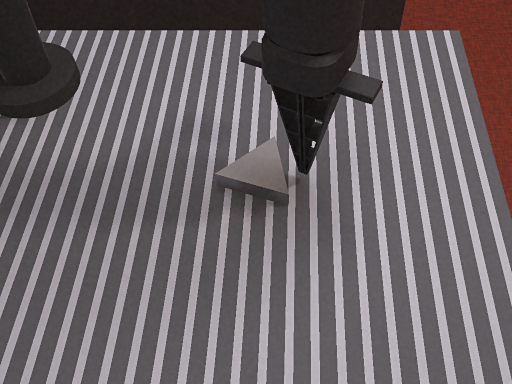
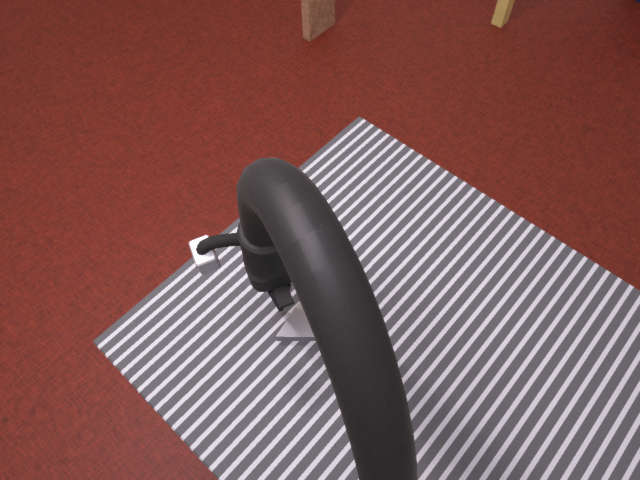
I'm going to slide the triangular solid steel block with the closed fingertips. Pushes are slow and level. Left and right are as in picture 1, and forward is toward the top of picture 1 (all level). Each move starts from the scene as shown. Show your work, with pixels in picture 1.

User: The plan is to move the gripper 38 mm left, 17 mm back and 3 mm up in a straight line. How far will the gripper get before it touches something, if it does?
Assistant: Path of the gripper's tip: [304, 171] to [257, 185]
Height above the table: 11 mm to 14 mm
After 13 mm, a finger hits the triangular solid steel block at [283, 173].
Answer: About 13 mm

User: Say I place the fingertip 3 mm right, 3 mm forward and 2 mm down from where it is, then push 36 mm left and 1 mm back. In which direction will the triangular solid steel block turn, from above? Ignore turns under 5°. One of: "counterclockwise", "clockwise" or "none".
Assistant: Center of mass: [259, 173]
Path: [307, 169] to [263, 171]
The line of the push goes through the center of mass.
That leaves almost no lever to turn it.
Answer: none
